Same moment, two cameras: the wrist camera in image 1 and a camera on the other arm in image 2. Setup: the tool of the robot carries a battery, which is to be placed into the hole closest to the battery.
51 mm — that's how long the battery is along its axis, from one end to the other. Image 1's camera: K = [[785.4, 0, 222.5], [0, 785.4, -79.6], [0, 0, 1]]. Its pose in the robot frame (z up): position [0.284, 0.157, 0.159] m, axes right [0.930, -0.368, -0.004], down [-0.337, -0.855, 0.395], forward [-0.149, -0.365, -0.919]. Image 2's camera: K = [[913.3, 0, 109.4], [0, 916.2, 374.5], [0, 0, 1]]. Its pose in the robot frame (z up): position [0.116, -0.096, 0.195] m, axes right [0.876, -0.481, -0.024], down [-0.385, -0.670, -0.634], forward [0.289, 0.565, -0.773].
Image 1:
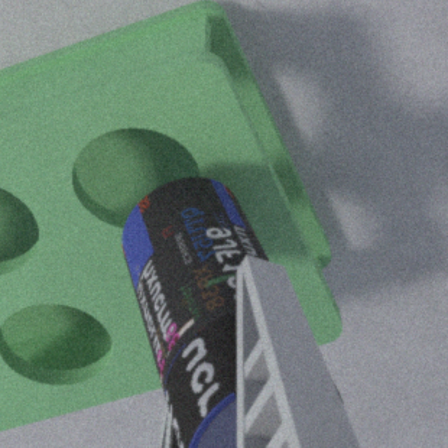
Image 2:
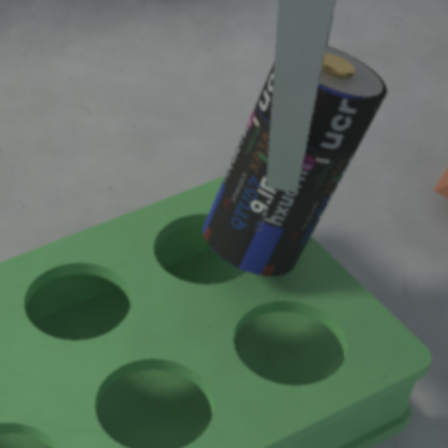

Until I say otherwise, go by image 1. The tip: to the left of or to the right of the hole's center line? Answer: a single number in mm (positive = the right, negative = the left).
10.8
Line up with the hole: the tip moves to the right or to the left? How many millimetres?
10.8 mm left
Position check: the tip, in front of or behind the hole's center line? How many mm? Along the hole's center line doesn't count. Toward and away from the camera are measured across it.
6.1 mm behind
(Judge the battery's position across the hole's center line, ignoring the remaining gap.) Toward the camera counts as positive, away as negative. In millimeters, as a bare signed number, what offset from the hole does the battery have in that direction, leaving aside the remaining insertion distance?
-6.1
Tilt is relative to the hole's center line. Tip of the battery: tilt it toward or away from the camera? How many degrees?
Toward, 7°
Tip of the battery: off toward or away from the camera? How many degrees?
Away, 7°
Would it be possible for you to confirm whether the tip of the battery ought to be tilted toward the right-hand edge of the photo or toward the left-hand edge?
It ought to be tilted toward the right-hand edge.
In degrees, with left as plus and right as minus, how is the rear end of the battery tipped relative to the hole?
-18°
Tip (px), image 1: (182, 229)
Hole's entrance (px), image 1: (136, 180)
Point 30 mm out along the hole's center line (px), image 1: (118, 297)
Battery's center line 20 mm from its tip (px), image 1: (210, 298)
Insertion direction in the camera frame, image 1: [0.00, -0.39, 0.92]
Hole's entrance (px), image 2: (204, 248)
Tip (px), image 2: (249, 245)
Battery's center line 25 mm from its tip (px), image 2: (288, 163)
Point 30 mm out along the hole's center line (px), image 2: (211, 156)
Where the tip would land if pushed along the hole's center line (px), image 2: (247, 262)
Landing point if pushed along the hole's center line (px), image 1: (183, 207)
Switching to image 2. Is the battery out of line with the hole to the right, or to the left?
right
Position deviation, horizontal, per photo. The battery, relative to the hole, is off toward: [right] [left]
Right
